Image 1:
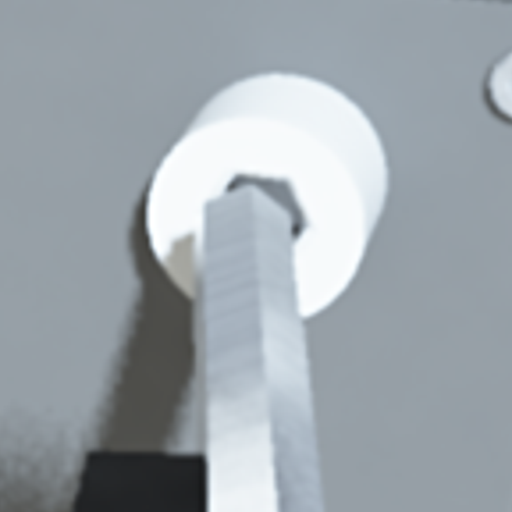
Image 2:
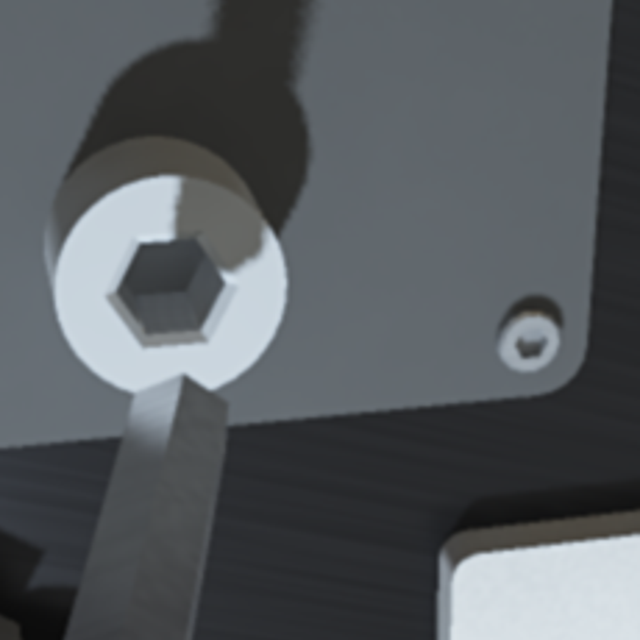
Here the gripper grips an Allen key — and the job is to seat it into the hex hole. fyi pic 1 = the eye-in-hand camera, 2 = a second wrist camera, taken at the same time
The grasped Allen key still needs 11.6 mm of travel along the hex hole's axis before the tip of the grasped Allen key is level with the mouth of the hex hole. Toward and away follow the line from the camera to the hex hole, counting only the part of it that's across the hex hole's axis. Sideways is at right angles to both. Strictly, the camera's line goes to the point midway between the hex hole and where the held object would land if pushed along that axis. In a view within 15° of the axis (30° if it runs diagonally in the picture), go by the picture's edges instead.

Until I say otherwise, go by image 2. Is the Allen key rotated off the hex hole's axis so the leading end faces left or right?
right

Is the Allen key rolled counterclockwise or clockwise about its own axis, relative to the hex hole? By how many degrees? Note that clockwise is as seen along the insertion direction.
counterclockwise, 23 degrees

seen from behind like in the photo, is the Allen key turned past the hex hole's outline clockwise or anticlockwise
anticlockwise

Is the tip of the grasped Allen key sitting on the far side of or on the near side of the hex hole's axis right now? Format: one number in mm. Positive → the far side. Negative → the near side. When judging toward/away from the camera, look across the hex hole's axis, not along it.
4.1

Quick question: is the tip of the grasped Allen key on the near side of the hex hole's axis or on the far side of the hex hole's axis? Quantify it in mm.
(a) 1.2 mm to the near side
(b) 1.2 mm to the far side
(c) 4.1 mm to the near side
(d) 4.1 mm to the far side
d
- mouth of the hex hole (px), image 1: (255, 223)
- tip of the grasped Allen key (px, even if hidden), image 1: (241, 229)
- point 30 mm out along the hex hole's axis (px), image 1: (154, 401)
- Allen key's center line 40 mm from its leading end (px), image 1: (258, 505)
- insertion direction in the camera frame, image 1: [0.32, -0.54, 0.78]
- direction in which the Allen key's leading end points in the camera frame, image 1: [0.08, -0.54, 0.84]
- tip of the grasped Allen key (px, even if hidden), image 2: (181, 418)
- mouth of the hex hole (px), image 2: (172, 290)
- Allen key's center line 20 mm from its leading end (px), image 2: (145, 576)
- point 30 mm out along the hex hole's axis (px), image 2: (244, 478)
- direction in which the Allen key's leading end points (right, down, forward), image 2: [0.00, -0.56, 0.83]
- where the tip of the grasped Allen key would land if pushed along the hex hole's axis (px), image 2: (159, 351)
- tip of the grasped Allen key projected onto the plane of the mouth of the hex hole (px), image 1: (276, 169)

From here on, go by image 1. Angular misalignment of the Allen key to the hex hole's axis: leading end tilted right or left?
left
